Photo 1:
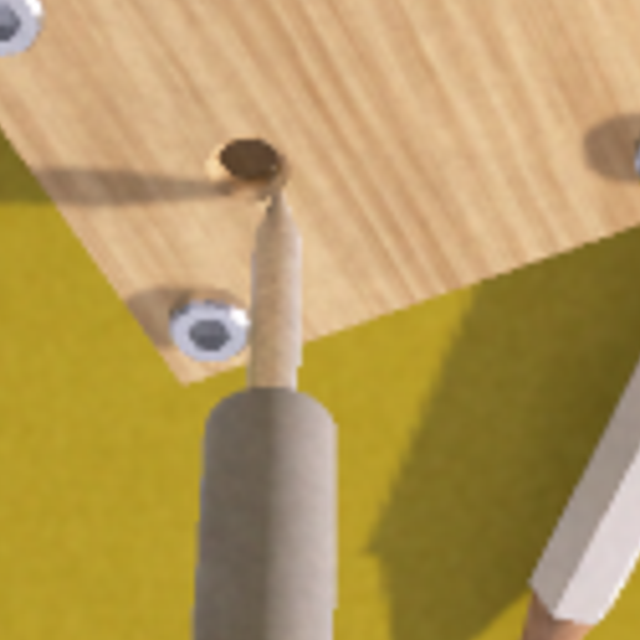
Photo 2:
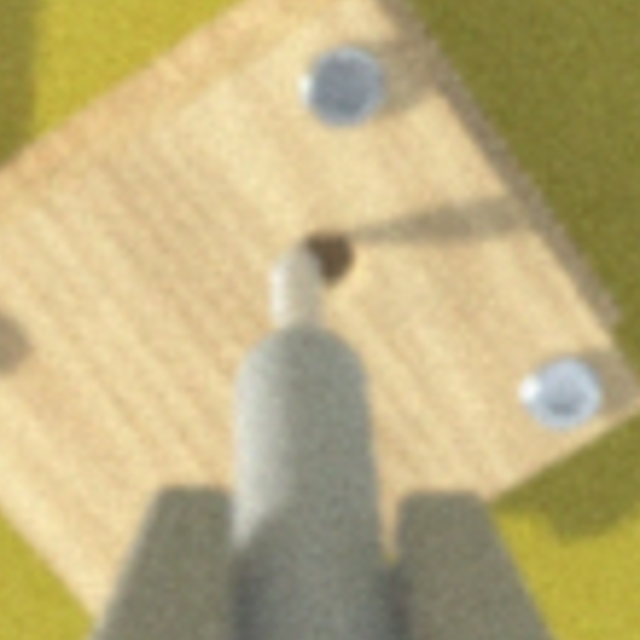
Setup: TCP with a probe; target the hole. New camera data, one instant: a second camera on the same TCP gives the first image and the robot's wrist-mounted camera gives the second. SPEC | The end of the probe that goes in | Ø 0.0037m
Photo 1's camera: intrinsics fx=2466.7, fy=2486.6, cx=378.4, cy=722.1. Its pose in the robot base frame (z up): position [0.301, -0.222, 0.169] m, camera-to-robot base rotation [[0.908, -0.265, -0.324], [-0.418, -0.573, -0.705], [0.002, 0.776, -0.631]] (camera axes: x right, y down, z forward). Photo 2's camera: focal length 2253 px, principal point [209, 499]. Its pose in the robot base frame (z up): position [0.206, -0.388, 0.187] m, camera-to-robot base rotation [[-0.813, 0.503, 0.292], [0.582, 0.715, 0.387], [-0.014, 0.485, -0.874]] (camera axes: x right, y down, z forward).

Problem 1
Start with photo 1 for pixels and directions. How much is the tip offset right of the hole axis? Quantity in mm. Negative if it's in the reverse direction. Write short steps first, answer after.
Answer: Tip at [278, 193], hole at [248, 170]
Gap along the axis ≈ 0.2 mm
Pushed straight in, it lands at [278, 191]
Its miss has a component of 31.3 px right
Scale that way ≈ 13.15 px/mm
Offset = 31.3 / 13.15 = 2.4 mm
So: 2.4
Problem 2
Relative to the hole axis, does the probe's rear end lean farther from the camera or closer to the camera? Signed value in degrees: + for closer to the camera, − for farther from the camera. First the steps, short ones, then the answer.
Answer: If it were straight, the probe would be seen about 39° from end-on
It's seen about 39° from end-on
Its rear end leans 39 - 39 = 0°
So: 0
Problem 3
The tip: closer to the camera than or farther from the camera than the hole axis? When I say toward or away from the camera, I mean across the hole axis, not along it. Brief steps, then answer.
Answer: Photo 1: tip at [278, 193], hole at [248, 170]
Photo 2: tip at [296, 246], hole at [327, 264]
Let g be the gap along the axis, d the offset away from photo 1's camera, and s the offset to the right in photo 1
s ≈ 2.4 mm
In photo 1 it looks 1.6 mm out along the axis: 0.62 g + 0.78 d - 0.01 s = 1.6
In photo 2 it looks -1.6 mm out along the axis: 0.39 g - 0.92 d + 0.02 s = -1.6
Solving: g = 0.2 mm, d = 1.9 mm
So: farther
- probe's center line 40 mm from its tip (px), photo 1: [264, 585]
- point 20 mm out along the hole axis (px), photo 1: [239, 351]
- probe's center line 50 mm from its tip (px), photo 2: [310, 557]
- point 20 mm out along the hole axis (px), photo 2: [336, 371]
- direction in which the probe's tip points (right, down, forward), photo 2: [0.02, -0.48, 0.88]
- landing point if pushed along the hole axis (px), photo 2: [296, 245]
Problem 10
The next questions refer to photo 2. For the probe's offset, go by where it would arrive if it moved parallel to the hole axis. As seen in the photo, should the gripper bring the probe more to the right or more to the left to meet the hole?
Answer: It should bring it more to the right.
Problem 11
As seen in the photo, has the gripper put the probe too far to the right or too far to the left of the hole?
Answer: It has put it too far to the left.
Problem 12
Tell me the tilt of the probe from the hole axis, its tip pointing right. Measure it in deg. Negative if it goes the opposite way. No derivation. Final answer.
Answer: 0
